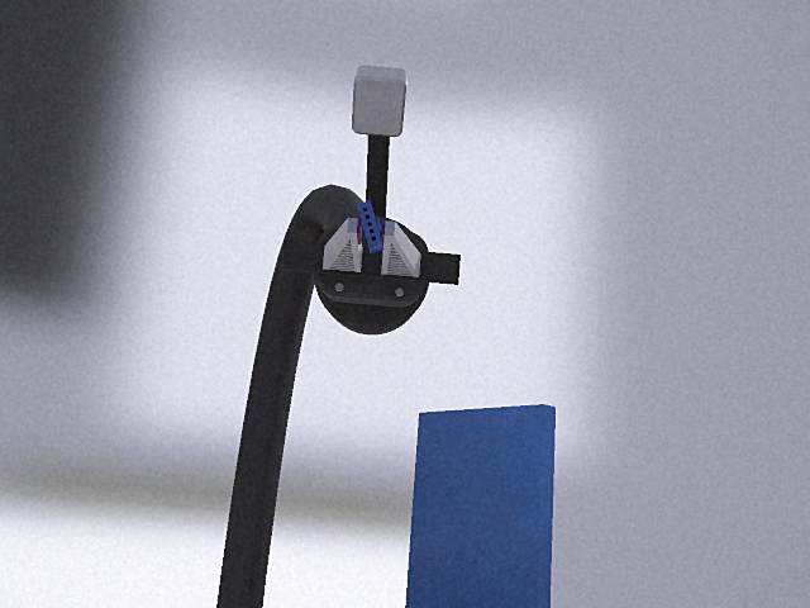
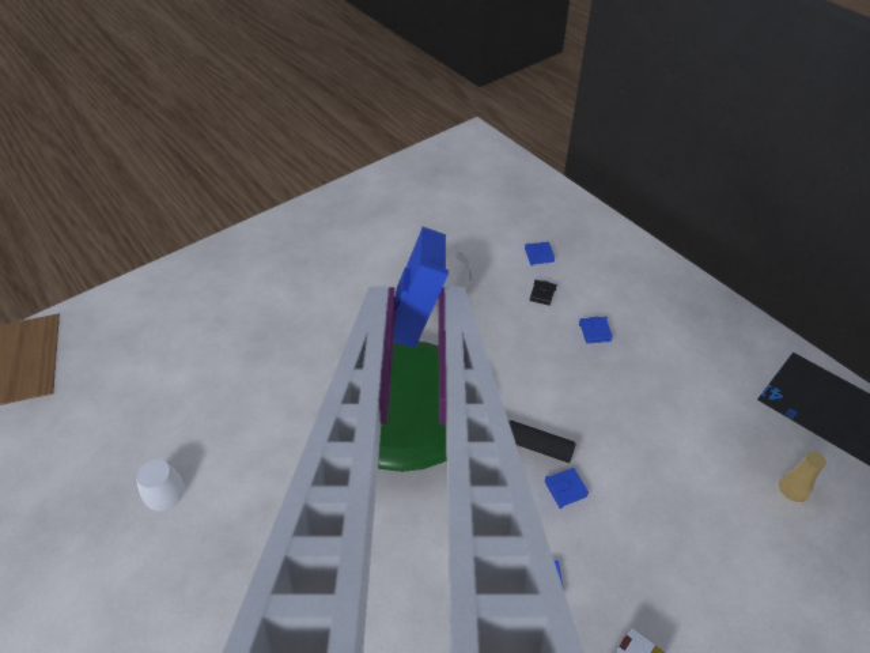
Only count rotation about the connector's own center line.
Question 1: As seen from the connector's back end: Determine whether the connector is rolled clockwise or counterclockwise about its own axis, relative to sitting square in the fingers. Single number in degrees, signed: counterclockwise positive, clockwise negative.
-21
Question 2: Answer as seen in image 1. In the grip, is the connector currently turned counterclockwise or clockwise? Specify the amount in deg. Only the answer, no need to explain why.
Counterclockwise, 21 degrees
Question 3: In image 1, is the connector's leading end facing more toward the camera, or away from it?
Toward
